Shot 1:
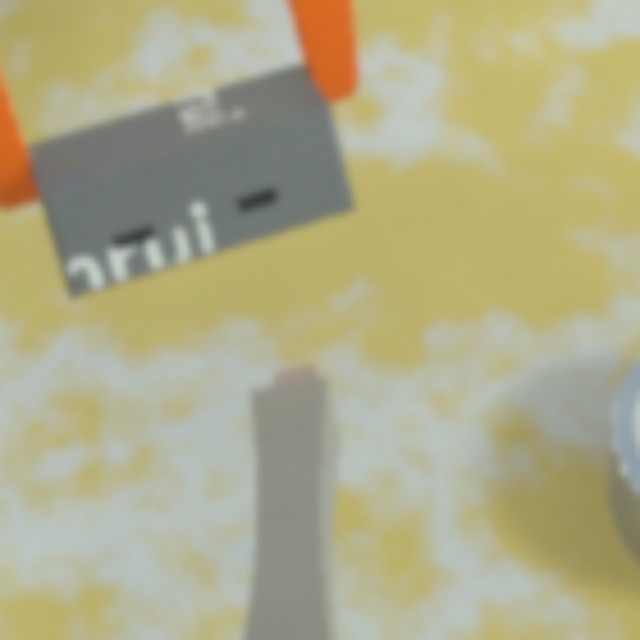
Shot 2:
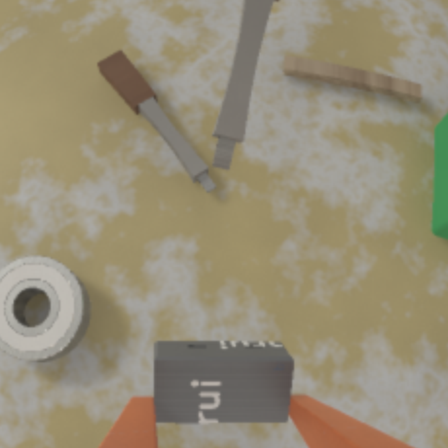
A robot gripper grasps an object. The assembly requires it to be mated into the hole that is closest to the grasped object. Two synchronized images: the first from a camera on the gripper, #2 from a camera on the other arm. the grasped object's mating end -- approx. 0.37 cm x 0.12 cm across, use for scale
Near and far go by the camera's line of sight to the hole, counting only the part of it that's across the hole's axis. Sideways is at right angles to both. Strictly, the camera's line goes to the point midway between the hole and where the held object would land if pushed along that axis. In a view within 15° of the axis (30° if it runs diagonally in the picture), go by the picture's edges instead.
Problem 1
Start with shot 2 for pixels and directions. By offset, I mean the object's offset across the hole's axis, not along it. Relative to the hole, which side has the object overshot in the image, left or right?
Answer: Right
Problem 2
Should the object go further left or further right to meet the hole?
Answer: left
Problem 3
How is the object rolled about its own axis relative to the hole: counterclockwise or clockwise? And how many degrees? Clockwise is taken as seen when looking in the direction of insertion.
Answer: Unclear from this view: probably between 16 degrees clockwise and 16 degrees counterclockwise. A closer look or another angle would help.
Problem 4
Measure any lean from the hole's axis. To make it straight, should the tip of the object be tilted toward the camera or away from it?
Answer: The tip should be tilted 3° away from the camera.
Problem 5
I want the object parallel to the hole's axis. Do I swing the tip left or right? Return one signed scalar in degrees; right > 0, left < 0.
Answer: 12
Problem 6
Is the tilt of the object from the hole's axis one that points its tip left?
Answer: yes
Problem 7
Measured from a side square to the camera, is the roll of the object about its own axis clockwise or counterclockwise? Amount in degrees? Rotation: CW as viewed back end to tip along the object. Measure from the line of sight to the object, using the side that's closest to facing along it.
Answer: Hard to tell from this view: probably between 7 degrees clockwise and 45 degrees counterclockwise. A closer look or another angle would help.
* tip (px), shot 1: [296, 374]
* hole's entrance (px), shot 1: [257, 200]
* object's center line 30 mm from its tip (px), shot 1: [294, 591]
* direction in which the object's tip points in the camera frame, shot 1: [-0.02, -0.33, 0.94]
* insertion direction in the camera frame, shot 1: [-0.23, -0.26, 0.94]
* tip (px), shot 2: [220, 168]
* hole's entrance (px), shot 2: [197, 346]
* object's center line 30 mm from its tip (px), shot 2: [249, 39]
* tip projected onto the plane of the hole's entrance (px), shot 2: [215, 347]
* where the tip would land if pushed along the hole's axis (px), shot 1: [217, 203]
